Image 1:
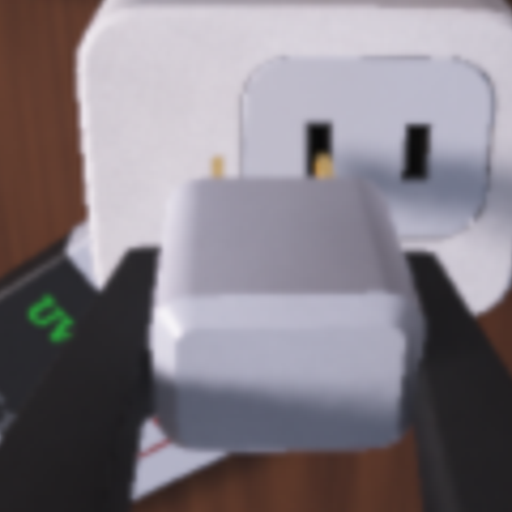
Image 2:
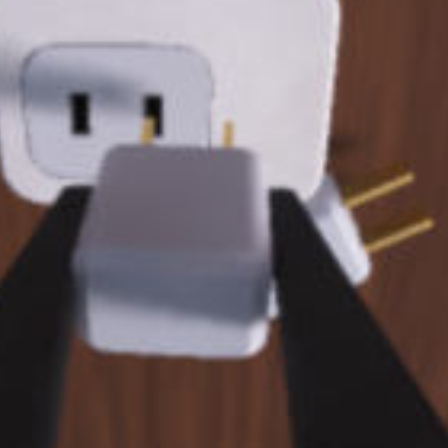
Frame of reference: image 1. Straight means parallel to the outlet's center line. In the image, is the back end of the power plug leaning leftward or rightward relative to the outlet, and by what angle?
Rightward, 2°
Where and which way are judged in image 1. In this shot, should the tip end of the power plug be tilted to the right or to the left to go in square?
It should be tilted to the right.
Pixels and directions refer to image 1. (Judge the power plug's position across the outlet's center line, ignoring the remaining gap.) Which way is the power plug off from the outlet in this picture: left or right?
left
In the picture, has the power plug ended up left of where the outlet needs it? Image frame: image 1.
Yes
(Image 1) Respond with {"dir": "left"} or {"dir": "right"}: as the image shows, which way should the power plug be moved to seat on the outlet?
{"dir": "right"}
